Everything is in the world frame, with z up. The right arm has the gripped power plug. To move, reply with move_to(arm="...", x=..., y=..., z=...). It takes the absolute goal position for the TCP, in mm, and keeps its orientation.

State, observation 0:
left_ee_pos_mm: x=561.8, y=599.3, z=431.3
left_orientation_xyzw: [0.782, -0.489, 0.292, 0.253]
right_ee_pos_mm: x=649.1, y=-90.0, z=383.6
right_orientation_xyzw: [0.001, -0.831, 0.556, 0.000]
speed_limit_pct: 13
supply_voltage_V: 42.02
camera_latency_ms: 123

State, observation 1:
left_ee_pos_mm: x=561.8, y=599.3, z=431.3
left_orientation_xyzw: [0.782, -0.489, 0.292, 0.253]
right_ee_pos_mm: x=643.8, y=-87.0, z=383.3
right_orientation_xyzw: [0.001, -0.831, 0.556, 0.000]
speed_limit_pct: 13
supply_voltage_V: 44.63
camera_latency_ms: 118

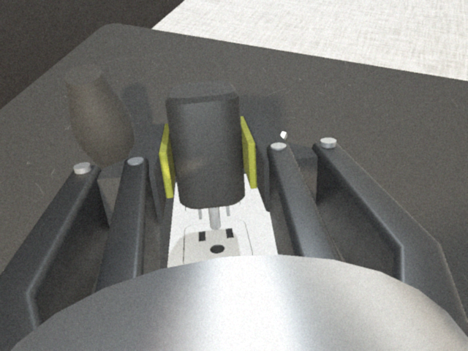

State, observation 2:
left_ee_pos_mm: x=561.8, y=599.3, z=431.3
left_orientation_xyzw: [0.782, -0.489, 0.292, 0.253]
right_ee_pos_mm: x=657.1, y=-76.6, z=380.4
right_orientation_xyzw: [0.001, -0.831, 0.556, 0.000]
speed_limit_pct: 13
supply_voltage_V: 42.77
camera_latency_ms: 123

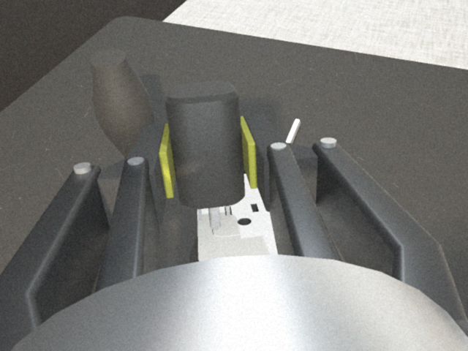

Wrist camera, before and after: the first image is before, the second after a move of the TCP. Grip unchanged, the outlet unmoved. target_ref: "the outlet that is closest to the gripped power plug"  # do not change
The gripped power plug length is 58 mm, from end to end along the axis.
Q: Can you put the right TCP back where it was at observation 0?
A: move_to(arm="right", x=649.1, y=-90.0, z=383.6)
